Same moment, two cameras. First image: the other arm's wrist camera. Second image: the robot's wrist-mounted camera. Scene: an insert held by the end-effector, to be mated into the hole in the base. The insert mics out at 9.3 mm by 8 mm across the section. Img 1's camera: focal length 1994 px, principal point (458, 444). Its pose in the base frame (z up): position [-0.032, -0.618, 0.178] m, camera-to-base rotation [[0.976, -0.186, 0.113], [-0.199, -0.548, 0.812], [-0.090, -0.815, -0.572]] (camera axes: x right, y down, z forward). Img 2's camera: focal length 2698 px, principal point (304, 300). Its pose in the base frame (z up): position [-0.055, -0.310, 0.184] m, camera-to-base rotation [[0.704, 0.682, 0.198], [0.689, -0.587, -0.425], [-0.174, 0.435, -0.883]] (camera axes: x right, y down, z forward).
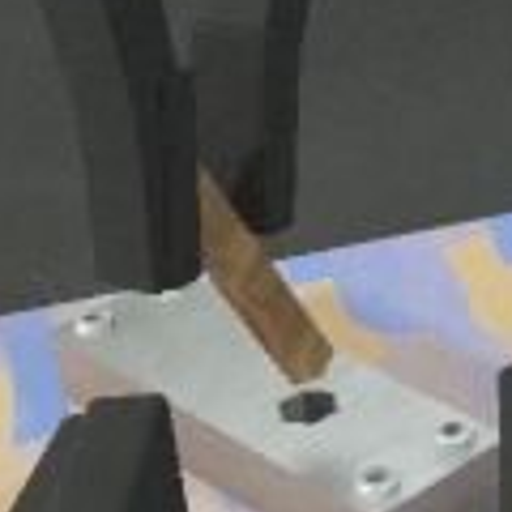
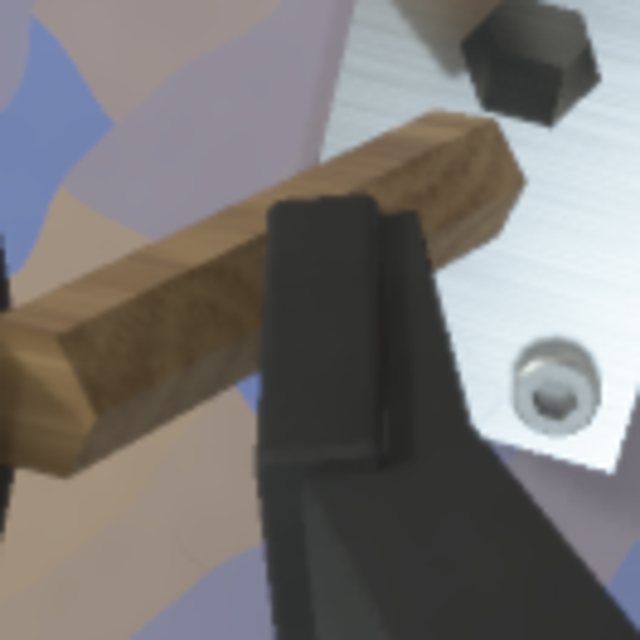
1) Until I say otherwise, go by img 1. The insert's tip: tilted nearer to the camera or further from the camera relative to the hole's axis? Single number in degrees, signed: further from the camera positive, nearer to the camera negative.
16
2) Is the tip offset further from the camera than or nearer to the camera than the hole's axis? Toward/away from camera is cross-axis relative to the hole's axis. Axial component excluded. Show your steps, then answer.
Img 1: tip at (306, 361), hole at (308, 406)
Img 2: tip at (466, 173), hole at (530, 61)
Let g be the gap along the axis, d the offset away from img 1's camera, and s the offset to the right in img 1
s ≈ 0.7 mm
In img 1 it looks 6.6 mm out along the axis: 0.84 g + 0.55 d = 6.6
In img 2 it looks 8.0 mm out along the axis: 0.37 g - 0.76 d + 0.53 s = 8.0
Solving: g = 10.9 mm, d = -4.7 mm
Answer: nearer
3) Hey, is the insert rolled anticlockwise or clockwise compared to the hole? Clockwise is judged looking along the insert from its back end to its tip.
anticlockwise
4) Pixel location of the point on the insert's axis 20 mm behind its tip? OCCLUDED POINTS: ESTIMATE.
(244, 277)
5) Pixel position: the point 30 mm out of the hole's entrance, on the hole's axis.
(280, 232)
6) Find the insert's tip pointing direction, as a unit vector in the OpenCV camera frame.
[0.37, 0.54, 0.75]
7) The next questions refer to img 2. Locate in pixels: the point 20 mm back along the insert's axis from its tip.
(290, 264)
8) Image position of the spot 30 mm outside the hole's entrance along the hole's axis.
(479, 248)
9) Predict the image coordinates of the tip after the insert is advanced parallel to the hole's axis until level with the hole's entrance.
(485, 109)
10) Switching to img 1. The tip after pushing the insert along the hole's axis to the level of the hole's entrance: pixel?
(316, 423)
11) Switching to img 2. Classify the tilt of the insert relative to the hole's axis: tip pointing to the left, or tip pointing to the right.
right
